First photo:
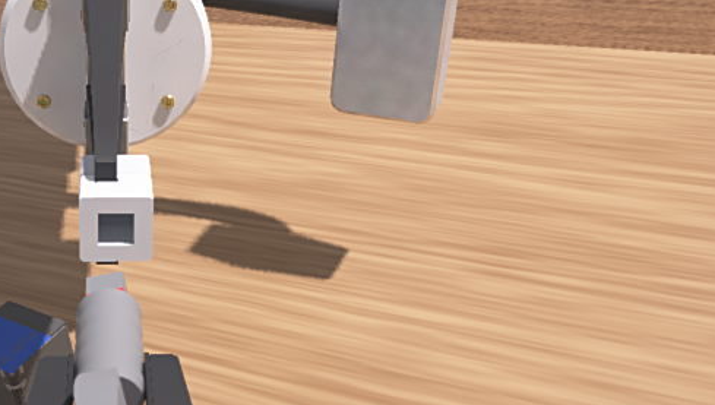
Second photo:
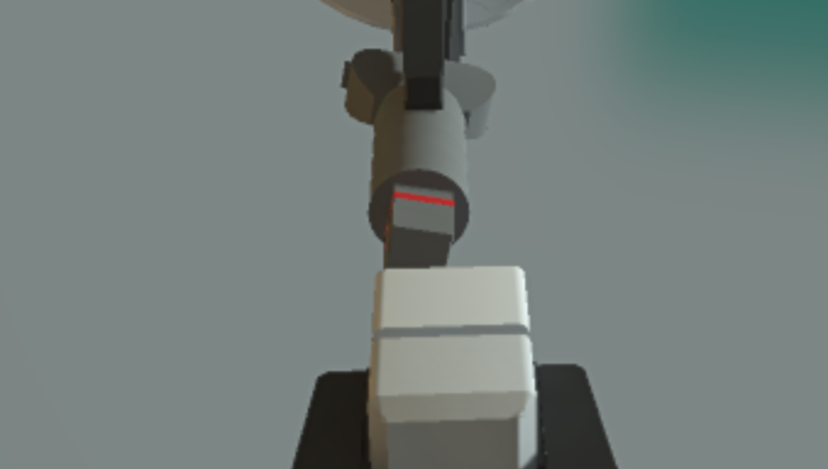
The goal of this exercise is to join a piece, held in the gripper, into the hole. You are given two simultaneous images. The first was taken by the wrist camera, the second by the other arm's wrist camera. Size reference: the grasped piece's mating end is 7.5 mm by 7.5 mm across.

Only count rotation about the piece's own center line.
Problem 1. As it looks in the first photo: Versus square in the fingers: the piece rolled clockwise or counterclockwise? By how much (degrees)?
12° counterclockwise
